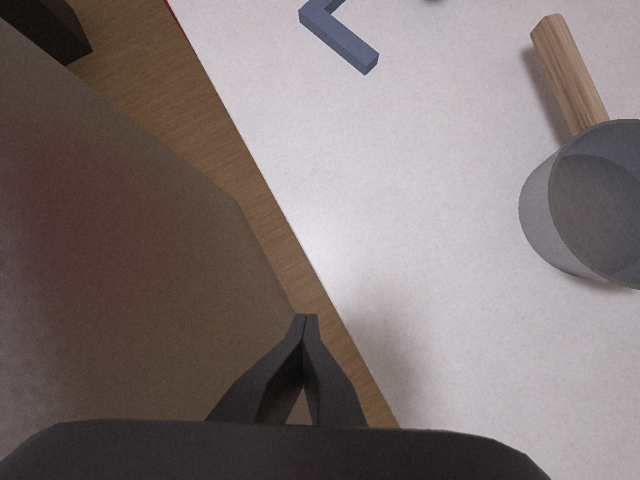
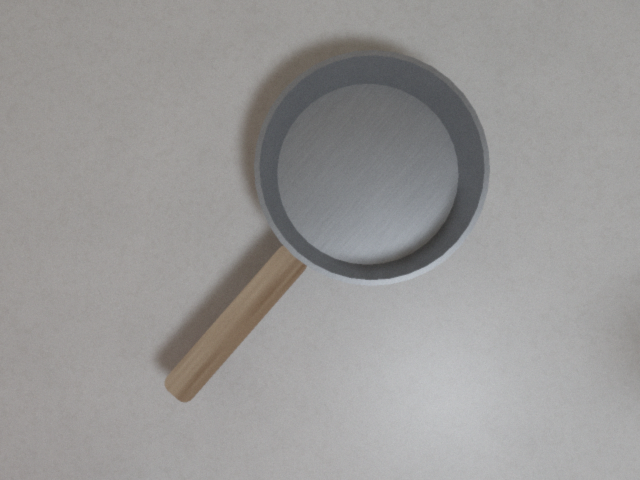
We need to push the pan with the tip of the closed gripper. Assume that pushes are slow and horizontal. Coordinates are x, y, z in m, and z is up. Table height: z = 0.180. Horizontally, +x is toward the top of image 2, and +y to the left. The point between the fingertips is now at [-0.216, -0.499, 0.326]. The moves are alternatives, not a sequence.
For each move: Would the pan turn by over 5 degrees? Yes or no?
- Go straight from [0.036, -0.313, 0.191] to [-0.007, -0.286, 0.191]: No
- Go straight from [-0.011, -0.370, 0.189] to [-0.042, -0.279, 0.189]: No
